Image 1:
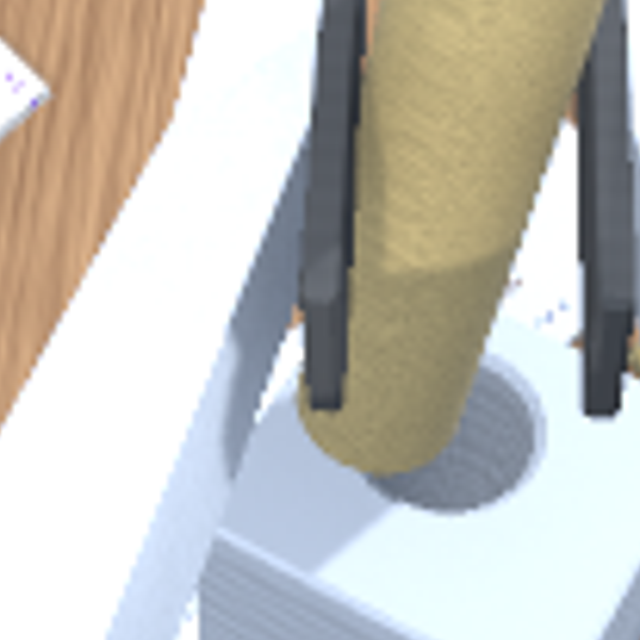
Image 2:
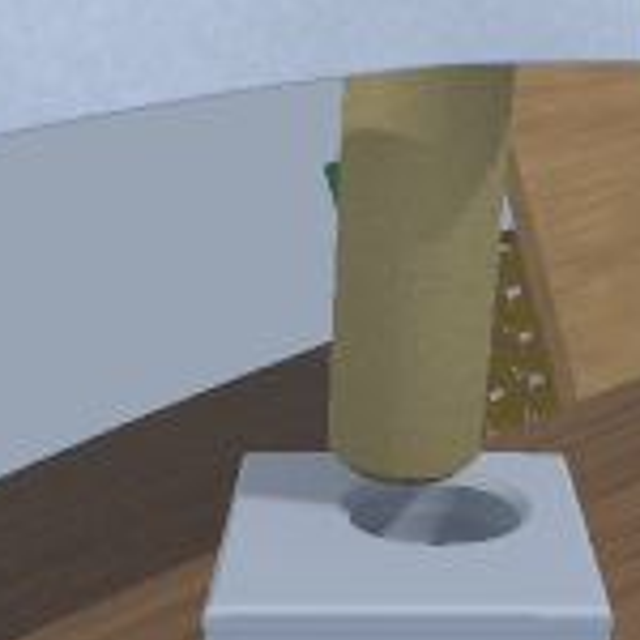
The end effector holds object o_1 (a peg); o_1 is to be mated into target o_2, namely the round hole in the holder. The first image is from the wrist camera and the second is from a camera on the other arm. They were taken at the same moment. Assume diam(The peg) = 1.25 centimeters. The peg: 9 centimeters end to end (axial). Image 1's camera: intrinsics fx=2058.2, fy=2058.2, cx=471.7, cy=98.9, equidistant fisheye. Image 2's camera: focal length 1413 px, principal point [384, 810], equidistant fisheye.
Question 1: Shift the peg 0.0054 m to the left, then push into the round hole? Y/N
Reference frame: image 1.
No. That move goes the wrong way. Tilt the peg's back end 6° to the left, pivoting on its tip. Shift the peg 0.0054 m to the right. Then slide it straight in.
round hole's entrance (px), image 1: [446, 427]
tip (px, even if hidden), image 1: [376, 410]
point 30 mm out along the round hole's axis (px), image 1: [474, 197]
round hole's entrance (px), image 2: [435, 505]
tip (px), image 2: [402, 458]
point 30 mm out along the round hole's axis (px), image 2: [440, 135]
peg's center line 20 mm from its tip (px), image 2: [418, 228]
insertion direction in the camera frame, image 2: [0.00, 0.82, 0.58]
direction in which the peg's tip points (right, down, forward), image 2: [-0.05, 0.76, 0.65]
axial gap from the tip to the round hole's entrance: 0.0023 m
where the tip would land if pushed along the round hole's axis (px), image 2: [402, 483]
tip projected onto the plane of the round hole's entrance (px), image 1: [375, 425]
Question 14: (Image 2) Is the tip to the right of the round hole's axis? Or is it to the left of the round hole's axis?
left
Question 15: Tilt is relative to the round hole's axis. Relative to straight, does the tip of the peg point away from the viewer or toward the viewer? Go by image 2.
away
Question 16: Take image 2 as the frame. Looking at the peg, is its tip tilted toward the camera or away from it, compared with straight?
away
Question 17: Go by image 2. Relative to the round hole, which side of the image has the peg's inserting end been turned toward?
Left
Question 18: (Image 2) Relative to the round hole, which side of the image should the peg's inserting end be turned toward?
Right
